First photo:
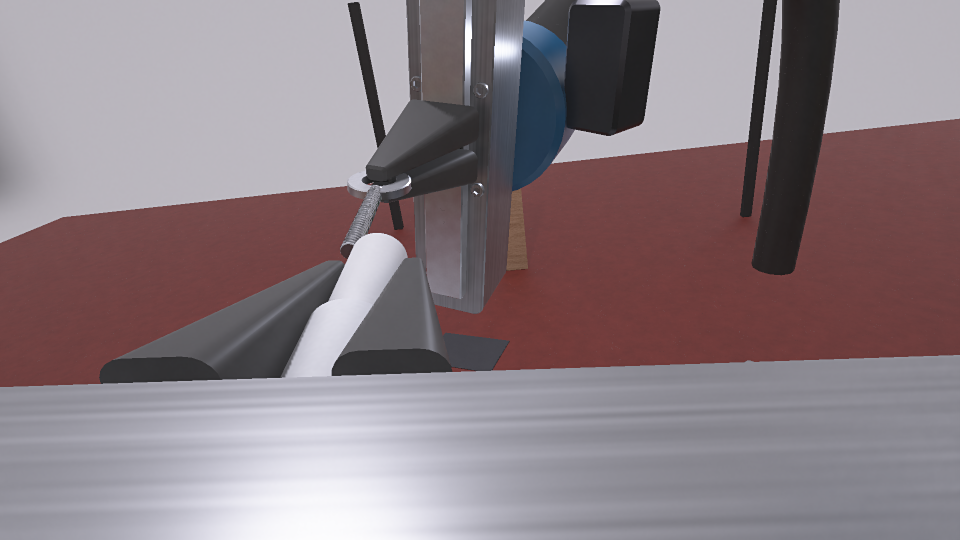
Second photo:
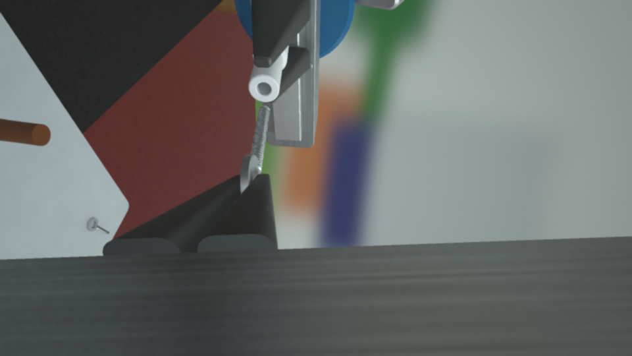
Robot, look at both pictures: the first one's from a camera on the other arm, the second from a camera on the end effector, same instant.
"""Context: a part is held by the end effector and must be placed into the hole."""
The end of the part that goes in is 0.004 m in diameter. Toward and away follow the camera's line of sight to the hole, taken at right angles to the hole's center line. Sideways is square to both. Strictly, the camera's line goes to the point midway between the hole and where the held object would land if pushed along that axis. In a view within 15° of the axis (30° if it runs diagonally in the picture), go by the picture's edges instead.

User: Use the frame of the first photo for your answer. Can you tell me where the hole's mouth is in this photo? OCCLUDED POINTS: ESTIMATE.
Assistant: (380, 256)

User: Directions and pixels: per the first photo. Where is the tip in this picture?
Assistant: (349, 251)

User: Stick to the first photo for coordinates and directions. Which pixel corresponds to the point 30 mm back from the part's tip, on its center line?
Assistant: (375, 193)

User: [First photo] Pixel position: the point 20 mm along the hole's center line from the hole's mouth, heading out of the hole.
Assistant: (395, 214)

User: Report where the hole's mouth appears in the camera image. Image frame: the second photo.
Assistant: (263, 89)

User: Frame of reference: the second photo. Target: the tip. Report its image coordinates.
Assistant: (264, 109)

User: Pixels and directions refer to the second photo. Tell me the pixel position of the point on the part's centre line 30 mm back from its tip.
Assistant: (255, 167)

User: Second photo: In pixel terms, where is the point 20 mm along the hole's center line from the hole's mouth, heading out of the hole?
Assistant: (257, 122)

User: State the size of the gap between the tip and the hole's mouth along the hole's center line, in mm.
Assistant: 3 mm

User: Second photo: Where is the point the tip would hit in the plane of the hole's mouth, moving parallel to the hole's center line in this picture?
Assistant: (265, 105)

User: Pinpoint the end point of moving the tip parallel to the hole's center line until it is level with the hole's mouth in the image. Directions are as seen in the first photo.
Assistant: (346, 258)

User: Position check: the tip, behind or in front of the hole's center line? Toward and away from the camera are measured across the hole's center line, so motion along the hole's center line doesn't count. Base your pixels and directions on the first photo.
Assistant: behind

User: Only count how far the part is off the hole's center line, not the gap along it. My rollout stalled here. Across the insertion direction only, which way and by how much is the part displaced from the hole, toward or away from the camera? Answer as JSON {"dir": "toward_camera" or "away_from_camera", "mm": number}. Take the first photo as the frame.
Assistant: {"dir": "away_from_camera", "mm": 3}

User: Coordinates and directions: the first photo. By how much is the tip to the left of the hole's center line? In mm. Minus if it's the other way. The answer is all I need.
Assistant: 6

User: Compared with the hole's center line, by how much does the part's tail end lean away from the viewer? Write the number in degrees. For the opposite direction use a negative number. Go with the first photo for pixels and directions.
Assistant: 0
